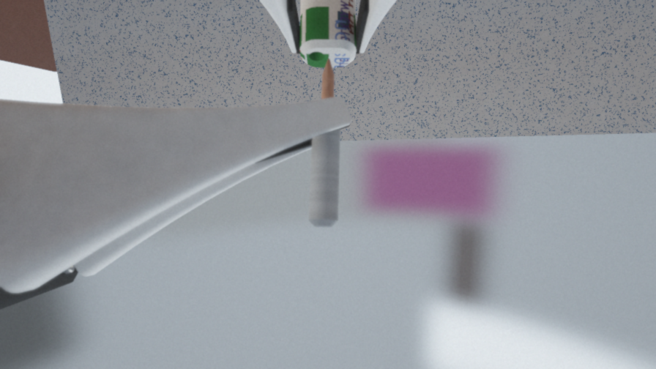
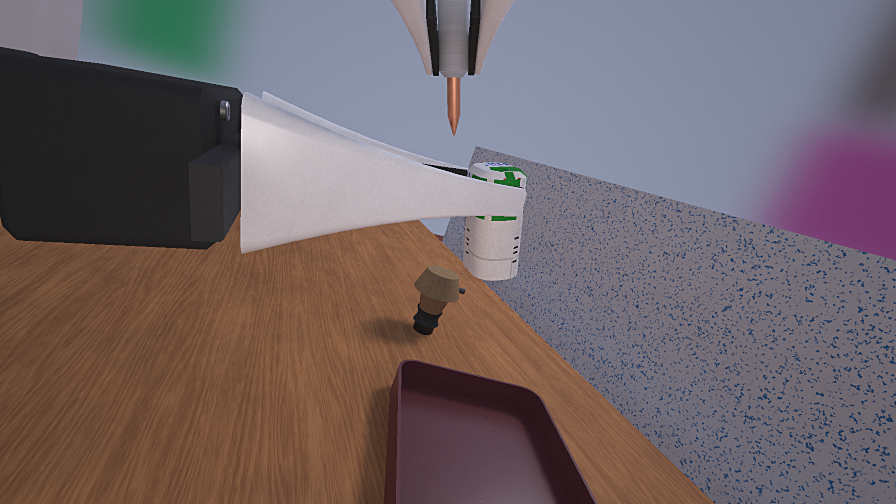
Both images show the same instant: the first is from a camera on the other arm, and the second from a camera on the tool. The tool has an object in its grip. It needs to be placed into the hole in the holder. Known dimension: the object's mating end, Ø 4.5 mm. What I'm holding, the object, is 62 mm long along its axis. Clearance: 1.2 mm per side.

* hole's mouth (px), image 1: (316, 56)
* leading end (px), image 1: (328, 59)
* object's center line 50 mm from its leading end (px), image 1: (324, 190)
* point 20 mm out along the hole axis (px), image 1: (316, 99)
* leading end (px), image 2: (454, 135)
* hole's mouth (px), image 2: (498, 169)
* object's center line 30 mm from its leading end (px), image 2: (453, 38)
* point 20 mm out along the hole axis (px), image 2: (503, 111)
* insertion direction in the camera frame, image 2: [-0.03, 0.93, 0.37]
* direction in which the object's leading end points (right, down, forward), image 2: [0.01, 0.91, 0.42]
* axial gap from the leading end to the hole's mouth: 1.15 cm
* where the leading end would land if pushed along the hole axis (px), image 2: (452, 168)
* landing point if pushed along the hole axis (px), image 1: (328, 31)
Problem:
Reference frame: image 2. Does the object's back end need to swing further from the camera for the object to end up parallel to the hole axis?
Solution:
yes
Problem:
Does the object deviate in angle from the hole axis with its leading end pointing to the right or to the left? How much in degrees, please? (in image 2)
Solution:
right, 2°
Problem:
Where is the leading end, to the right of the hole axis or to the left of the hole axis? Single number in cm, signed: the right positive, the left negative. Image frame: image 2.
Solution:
-1.67
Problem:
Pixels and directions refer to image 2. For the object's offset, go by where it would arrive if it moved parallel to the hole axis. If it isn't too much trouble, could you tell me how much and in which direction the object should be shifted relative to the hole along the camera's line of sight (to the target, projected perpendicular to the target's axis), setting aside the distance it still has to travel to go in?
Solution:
1.3 mm away from the camera
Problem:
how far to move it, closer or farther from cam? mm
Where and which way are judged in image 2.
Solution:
farther, 1.3 mm
